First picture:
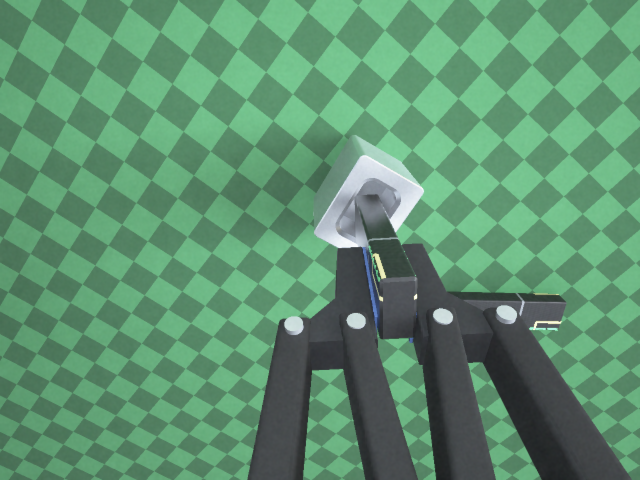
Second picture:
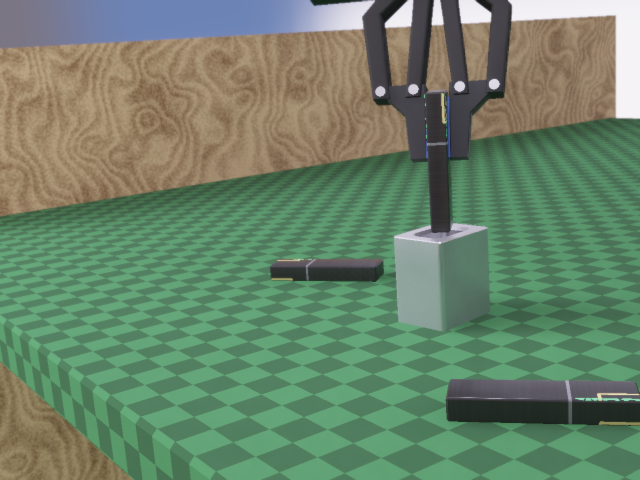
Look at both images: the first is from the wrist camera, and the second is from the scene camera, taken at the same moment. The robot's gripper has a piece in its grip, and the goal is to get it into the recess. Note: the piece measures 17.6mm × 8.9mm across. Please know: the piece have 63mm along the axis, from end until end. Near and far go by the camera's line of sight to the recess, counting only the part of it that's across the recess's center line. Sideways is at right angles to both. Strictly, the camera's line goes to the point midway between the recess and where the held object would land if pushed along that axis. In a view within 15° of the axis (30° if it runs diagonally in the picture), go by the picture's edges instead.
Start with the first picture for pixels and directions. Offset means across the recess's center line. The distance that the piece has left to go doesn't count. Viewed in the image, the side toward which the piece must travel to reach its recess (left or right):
Right
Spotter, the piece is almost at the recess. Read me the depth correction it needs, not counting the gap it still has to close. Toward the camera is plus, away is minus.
+0.6 mm
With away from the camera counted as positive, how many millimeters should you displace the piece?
-0.6 mm
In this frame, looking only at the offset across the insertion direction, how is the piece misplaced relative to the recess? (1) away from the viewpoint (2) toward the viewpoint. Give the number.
1
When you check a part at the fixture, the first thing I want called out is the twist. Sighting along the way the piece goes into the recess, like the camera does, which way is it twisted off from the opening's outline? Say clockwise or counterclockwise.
counterclockwise
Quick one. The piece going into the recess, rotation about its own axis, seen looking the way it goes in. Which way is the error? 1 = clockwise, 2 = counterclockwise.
2
